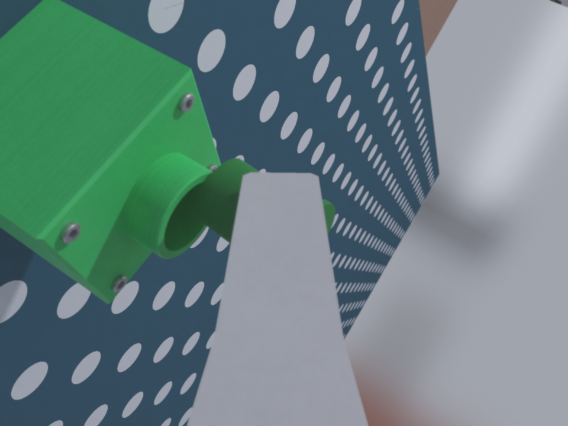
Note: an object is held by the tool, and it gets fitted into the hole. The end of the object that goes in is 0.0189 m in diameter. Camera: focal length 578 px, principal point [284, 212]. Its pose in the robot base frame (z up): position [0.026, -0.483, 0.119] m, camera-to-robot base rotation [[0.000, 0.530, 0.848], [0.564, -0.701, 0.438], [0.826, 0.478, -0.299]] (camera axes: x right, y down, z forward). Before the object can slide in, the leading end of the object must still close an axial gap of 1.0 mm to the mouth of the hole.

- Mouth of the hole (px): [190, 216]
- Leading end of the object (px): [220, 190]
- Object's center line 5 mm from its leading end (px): [235, 200]
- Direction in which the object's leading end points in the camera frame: [-0.77, -0.54, 0.34]
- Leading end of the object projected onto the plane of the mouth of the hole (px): [217, 188]
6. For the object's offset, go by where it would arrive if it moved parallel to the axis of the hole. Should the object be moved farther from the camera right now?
No
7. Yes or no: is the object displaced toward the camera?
No
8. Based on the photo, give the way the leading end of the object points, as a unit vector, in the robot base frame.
[0.00, 0.09, -1.00]
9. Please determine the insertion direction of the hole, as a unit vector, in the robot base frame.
[0.00, 0.00, -1.00]
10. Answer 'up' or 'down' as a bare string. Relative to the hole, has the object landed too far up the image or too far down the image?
up
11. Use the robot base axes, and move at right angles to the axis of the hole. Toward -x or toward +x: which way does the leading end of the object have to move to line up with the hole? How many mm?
0.5 mm -x
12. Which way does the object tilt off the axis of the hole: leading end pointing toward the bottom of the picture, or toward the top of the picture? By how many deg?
4.5 degrees up
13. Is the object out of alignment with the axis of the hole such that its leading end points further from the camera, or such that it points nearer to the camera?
Further
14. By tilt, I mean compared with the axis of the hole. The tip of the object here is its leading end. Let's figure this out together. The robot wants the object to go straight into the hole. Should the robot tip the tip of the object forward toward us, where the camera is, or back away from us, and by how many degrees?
Forward toward us, 2.3 degrees.
